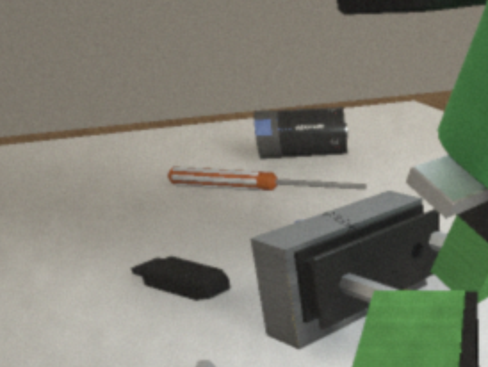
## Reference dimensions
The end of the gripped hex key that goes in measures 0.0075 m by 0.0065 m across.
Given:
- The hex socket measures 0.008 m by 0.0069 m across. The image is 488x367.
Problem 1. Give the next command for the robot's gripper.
Swing the gripped hex key's tail end 2.2 degrees nearer to the camera, pivoting on its leading end. Move the gripped hex key 6 mm toward the bottom of the picture and 1 mm further from the camera. Then guide it straight in.
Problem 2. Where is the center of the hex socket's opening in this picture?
(417, 251)
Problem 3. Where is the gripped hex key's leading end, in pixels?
(434, 239)
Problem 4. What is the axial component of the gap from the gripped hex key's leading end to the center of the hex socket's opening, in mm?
7 mm
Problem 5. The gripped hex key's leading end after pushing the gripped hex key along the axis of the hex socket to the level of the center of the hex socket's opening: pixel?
(420, 236)
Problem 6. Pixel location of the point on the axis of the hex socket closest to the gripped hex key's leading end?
(431, 255)
